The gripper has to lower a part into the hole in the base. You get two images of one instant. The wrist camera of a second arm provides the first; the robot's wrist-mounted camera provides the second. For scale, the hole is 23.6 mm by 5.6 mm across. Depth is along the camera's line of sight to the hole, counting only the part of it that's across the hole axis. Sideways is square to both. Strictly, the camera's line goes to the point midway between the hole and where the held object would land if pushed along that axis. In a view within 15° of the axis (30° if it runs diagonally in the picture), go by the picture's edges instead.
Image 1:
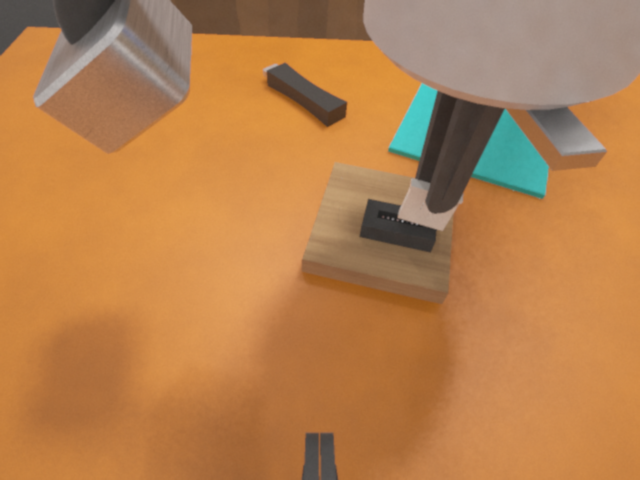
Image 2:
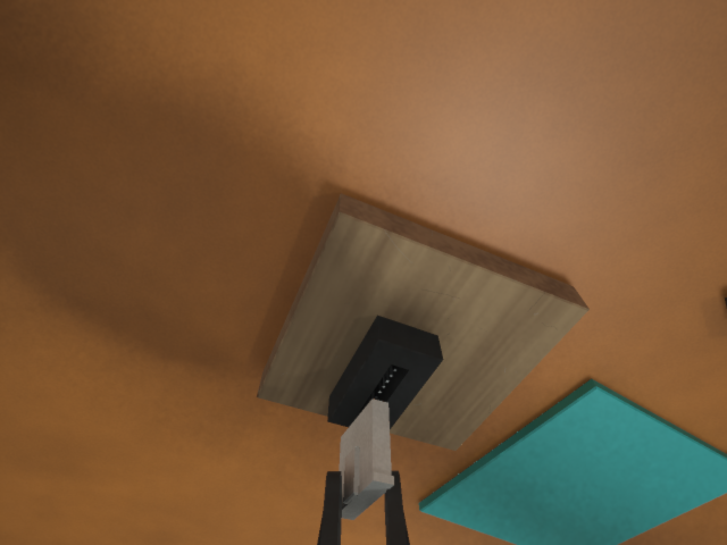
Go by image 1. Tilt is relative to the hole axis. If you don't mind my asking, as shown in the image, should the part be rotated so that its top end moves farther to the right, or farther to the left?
Its top end should move 6° farther to the left.

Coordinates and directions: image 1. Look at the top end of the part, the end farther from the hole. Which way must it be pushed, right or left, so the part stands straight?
Left

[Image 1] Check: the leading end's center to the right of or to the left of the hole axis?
Right

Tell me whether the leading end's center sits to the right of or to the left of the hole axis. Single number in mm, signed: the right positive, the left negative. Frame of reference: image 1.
10

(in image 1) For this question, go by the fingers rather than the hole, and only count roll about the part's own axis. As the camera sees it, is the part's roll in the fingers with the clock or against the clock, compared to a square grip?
with the clock

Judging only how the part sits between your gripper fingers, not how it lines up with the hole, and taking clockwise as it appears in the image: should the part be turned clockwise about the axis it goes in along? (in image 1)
No

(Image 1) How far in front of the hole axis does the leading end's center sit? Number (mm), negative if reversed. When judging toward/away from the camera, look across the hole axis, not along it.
0
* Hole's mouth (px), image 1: (400, 218)
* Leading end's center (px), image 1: (420, 221)
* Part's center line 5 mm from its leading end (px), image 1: (423, 214)
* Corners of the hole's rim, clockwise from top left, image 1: (378, 209), (424, 219), (423, 227), (377, 217)
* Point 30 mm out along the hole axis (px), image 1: (413, 175)
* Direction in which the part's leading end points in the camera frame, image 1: [-0.15, 0.61, 0.78]
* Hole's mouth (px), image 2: (381, 393)
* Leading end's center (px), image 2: (363, 420)
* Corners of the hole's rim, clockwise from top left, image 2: (391, 364), (409, 370), (373, 419), (356, 415)
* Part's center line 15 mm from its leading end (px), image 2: (362, 471)
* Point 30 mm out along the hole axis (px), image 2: (387, 498)
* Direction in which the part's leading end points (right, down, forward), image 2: [0.01, -0.65, 0.76]
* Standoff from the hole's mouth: 3 mm
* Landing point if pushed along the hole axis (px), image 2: (363, 411)
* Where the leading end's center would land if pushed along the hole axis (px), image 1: (419, 224)

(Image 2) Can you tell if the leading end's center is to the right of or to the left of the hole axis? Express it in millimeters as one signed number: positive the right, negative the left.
-6

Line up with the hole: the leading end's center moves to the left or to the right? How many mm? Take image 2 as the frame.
6 mm right

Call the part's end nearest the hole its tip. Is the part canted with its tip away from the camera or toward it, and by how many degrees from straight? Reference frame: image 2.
Tip toward the camera, 6°

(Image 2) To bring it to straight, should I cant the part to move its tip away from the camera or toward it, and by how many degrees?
Tip away from the camera, 6°
